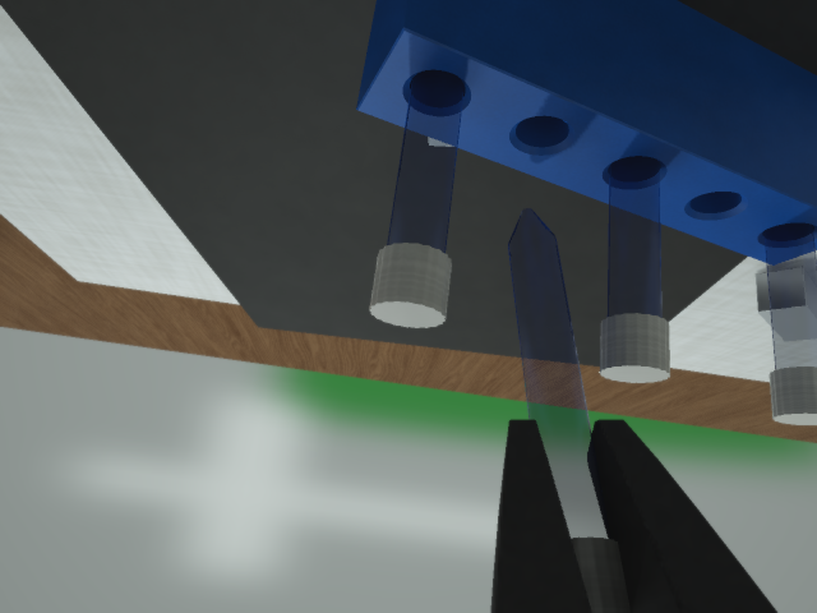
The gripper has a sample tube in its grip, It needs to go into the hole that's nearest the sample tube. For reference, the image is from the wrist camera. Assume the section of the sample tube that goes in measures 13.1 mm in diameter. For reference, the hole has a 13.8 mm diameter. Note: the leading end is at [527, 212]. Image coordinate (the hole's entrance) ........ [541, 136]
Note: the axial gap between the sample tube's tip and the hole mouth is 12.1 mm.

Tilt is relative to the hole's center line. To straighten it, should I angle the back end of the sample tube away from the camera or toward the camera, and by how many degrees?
Away from the camera, 13.5 degrees
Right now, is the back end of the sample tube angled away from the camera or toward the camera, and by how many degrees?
Toward the camera, 13.5 degrees
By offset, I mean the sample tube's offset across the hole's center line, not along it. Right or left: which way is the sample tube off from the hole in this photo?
It's off to the left.
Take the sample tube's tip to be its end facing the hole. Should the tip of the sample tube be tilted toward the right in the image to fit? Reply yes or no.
yes
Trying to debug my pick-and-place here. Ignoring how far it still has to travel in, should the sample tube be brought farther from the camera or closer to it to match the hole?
Closer
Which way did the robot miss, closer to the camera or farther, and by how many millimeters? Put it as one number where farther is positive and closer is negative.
+18.6 mm
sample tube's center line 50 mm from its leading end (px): [550, 366]
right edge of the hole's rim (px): [568, 136]
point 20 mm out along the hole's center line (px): [537, 203]
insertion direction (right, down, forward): [0.12, -0.93, 0.34]
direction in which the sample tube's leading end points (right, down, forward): [0.00, -0.82, 0.57]
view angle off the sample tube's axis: 47.5°
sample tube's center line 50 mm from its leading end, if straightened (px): [516, 383]
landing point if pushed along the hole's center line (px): [529, 175]
